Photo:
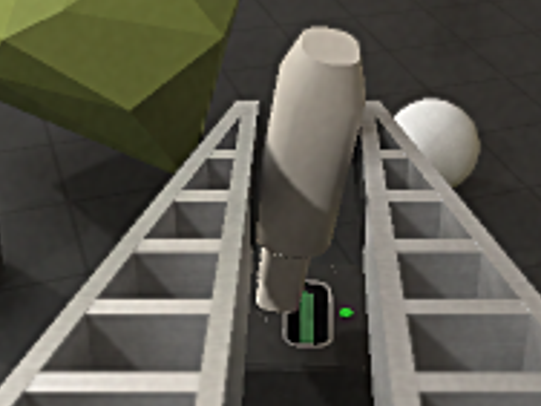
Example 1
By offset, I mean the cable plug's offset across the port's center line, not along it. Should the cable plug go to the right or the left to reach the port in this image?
The right

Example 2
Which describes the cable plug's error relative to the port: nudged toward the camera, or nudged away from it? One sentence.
It's nudged toward the camera.

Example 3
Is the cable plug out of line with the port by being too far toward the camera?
Yes

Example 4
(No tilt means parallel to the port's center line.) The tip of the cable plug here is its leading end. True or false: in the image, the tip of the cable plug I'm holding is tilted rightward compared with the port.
False

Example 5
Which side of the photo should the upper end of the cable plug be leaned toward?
The left.

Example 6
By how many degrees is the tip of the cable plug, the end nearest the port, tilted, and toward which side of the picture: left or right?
8° to the left
